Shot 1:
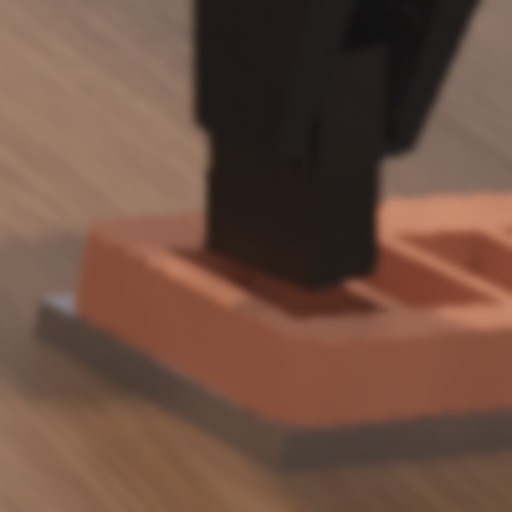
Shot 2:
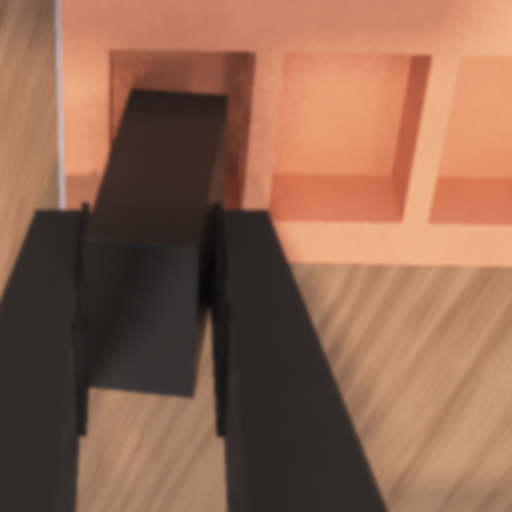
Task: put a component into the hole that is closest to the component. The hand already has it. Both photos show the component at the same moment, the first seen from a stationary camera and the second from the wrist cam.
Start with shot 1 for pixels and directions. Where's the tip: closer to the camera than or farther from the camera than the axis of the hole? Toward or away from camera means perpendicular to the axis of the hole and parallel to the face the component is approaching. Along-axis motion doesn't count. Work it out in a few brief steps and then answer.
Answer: Shot 1: tip at [289, 263], hole at [277, 280]
Shot 2: tip at [178, 162], hole at [178, 138]
Let g be the gap along the axis, d the offset away from shot 1's camera, and s the offset to the right in shot 1
s ≈ 1.0 mm
In shot 1 it looks 2.6 mm out along the axis: 0.96 g + 0.29 d = 2.6
In shot 2 it looks -0.1 mm across the axis (right is positive): 0.77 d + 0.64 s = -0.1
Solving: g = 3.0 mm, d = -1.0 mm
So: closer
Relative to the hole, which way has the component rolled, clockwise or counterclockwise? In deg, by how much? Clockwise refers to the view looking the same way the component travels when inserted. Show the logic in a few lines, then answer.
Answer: Across its tip, its midline runs from [235, 242] to [344, 284]
Matched to the hole, that would run from [236, 241] to [343, 284]
So it's rolled about 1° counterclockwise
So: 1° counterclockwise
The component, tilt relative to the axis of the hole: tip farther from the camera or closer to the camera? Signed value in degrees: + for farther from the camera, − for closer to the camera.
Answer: 3
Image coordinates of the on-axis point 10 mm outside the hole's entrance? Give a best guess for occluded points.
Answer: [292, 209]
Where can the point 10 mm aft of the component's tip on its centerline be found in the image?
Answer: [292, 191]
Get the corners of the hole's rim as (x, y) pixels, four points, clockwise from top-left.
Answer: [163, 249], [259, 243], [394, 312], [297, 319]
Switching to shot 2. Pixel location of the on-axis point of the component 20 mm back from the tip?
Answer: [155, 255]
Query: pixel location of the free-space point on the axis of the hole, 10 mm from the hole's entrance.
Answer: [180, 187]
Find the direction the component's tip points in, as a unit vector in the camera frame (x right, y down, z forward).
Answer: [0.16, -0.55, 0.82]
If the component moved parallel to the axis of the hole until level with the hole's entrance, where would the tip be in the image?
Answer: [177, 147]
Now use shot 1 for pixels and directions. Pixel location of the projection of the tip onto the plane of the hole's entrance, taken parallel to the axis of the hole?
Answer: [284, 284]
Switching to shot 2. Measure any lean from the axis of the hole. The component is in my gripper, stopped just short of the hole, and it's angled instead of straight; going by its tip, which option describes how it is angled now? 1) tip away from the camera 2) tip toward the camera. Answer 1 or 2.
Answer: 1
